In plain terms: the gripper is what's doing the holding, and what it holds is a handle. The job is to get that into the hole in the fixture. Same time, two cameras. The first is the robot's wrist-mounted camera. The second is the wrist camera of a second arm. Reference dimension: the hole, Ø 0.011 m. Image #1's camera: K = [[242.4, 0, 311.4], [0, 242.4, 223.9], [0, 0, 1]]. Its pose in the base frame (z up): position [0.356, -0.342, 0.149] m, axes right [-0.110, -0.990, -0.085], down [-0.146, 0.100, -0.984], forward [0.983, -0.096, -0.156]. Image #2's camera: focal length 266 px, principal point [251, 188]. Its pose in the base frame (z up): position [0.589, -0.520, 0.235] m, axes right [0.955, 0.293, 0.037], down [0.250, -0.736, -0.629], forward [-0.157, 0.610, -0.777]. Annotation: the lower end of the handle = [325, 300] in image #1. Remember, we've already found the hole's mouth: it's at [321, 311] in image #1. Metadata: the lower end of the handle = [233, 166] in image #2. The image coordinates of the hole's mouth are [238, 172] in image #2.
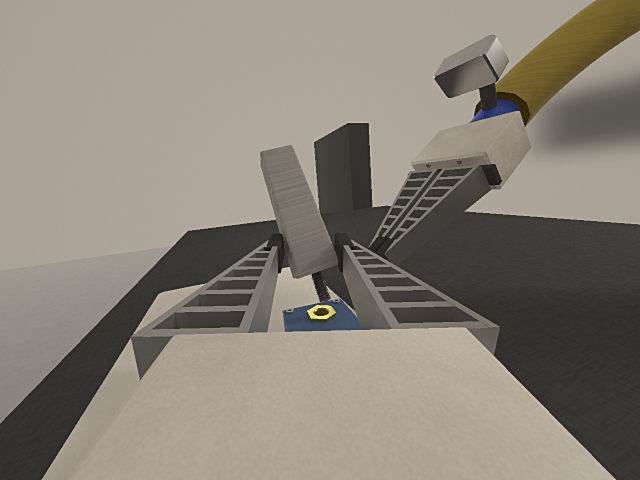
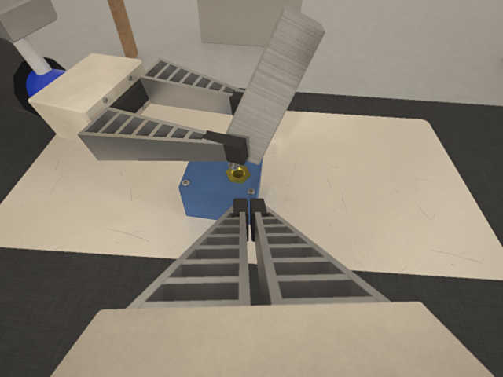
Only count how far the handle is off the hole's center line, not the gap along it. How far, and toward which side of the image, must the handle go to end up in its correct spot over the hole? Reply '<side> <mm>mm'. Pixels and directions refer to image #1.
left 4mm
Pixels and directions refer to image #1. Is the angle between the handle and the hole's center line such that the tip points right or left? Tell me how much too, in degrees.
Right, 15 degrees
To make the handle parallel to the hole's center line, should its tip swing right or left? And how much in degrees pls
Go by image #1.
Left, 15 degrees
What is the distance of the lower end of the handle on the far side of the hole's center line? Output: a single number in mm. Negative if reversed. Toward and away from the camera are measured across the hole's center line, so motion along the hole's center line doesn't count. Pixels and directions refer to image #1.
-3
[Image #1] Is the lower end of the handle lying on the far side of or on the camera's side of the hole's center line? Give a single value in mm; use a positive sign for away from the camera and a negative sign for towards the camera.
-3
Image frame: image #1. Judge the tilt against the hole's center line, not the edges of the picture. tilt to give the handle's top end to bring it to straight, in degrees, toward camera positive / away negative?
+16°
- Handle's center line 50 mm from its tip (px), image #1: [304, 239]
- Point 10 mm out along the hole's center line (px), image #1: [320, 300]
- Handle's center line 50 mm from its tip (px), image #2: [255, 120]
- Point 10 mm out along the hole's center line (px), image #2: [238, 165]
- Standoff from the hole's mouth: 11 mm
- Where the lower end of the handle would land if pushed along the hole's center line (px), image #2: [233, 174]
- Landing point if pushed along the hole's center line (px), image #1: [326, 313]
